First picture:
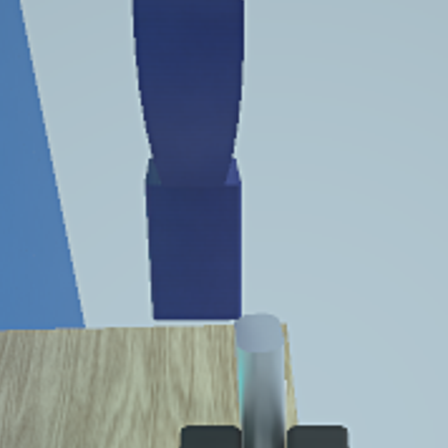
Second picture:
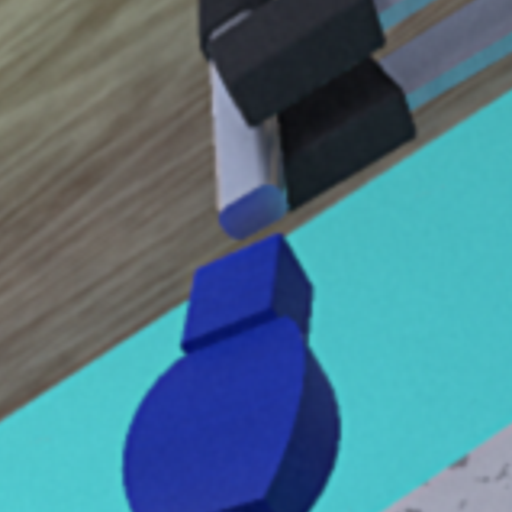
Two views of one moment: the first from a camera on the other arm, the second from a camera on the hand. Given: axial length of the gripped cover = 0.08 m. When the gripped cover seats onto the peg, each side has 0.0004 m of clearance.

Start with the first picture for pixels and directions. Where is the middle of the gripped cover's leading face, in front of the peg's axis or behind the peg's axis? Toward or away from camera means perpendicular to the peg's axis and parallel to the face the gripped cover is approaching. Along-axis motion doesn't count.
behind
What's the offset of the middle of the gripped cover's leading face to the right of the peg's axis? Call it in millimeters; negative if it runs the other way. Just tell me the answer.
-8.1
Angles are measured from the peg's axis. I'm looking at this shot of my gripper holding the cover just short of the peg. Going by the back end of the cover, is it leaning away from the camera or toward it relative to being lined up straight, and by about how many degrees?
Away from the camera, 8°
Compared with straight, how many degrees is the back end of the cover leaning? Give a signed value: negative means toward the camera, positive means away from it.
+8°
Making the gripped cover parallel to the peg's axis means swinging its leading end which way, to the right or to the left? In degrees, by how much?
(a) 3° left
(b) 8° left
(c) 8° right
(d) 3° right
d
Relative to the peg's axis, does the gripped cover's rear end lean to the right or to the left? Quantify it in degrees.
3° right
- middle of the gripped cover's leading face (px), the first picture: (196, 300)
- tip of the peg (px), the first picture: (258, 332)
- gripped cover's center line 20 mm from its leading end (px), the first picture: (192, 143)
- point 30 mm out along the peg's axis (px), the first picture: (250, 95)
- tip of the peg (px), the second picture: (252, 212)
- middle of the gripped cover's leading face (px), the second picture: (254, 279)
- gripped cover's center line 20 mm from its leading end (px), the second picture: (240, 370)
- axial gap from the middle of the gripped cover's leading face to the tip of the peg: 3.1 mm
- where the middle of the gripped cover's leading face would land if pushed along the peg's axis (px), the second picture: (253, 266)
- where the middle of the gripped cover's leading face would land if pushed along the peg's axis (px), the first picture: (198, 320)
